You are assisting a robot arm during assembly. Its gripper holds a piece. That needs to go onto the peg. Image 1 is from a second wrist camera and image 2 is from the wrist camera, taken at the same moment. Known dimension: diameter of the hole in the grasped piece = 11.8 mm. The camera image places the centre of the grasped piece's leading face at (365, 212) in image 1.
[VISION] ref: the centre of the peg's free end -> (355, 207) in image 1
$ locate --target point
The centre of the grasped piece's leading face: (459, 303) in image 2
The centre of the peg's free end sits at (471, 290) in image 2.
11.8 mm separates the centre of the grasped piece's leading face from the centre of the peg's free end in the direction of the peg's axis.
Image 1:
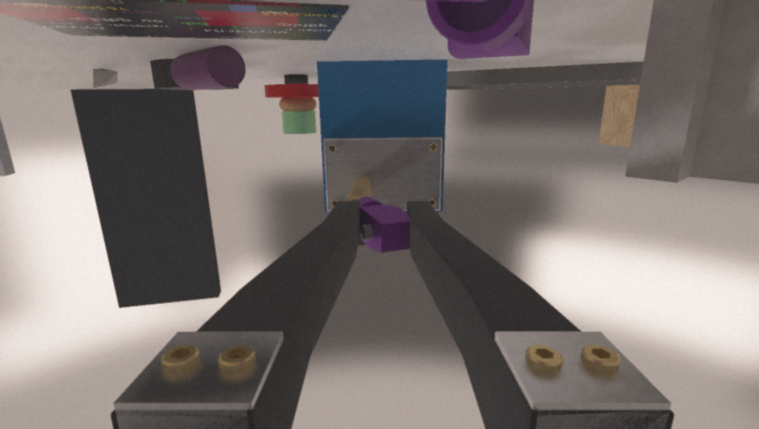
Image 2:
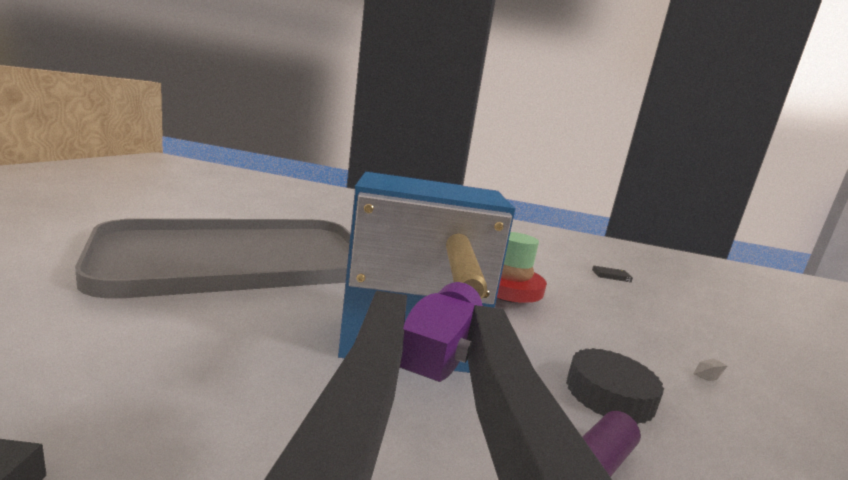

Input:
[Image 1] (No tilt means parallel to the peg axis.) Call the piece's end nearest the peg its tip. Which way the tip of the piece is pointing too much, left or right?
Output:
It points too much to the left.

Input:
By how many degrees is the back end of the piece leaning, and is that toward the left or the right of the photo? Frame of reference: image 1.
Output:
21°, toward the right.

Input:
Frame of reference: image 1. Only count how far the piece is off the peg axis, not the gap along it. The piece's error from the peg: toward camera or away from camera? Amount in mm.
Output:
Toward camera, 1.9 mm.

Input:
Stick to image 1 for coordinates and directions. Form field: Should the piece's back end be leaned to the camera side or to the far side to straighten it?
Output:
The back end should be leaned 6° to the far side.

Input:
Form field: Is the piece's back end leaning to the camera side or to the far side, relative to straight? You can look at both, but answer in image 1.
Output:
The back end leans 6° to the camera side.

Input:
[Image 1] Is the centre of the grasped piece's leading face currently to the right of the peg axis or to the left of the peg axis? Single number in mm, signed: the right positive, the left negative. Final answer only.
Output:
+5.2

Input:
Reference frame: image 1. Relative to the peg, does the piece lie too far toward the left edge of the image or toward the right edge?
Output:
It lies too far toward the right edge.

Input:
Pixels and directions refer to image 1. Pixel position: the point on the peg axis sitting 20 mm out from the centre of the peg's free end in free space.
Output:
(352, 219)

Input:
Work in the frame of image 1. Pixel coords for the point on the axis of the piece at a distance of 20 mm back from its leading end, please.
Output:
(380, 224)

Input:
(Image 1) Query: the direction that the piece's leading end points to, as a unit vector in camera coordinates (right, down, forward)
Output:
[-0.35, -0.25, 0.90]

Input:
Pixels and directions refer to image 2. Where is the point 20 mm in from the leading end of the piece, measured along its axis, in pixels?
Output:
(441, 328)

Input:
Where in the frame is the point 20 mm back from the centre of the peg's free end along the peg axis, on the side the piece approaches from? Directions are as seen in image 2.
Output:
(479, 315)

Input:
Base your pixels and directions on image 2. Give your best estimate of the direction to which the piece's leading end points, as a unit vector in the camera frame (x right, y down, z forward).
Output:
[0.34, -0.23, 0.91]

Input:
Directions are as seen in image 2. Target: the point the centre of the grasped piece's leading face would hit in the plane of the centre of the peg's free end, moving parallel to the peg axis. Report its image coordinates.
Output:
(456, 289)

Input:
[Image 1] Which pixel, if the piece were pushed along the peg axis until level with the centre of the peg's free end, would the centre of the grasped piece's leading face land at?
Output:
(367, 206)

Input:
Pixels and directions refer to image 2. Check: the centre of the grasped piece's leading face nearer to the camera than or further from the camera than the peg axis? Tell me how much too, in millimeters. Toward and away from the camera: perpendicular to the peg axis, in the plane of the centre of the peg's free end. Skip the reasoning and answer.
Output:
1.7 mm nearer
